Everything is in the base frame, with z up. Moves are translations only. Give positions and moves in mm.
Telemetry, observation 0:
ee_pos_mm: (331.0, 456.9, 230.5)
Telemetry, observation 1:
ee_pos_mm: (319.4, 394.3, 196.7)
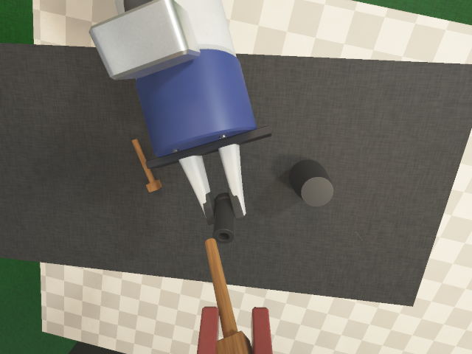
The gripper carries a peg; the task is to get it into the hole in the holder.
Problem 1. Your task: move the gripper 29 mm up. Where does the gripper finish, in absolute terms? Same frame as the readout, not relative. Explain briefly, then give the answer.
Now at (319.4, 394.3, 196.7)
Move by (0.0, 0.0, 29.0)
x: 319.4 + 0.0 = 319.4
y: 394.3 + 0.0 = 394.3
z: 196.7 + 29.0 = 225.7
So: (319.4, 394.3, 225.7)
